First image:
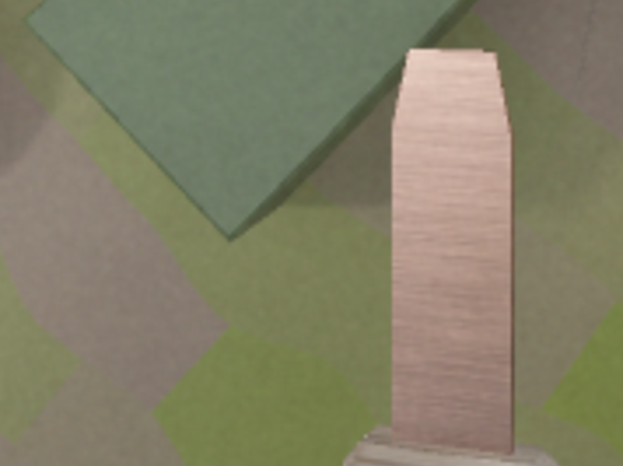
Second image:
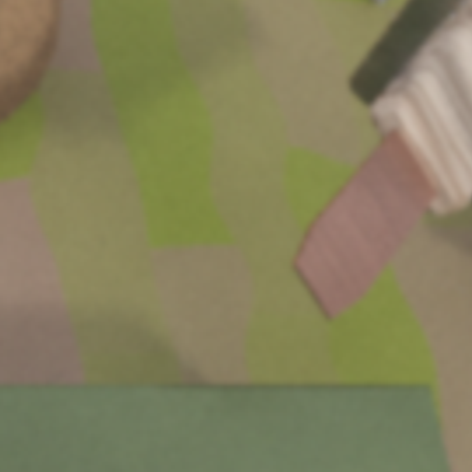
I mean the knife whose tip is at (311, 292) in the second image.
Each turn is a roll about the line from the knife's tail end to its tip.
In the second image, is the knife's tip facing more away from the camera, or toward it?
toward
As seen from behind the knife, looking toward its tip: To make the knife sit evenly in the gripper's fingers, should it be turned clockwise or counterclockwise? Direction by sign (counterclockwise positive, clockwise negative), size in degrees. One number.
-19
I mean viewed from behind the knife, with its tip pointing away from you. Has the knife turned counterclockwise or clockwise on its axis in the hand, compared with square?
counterclockwise
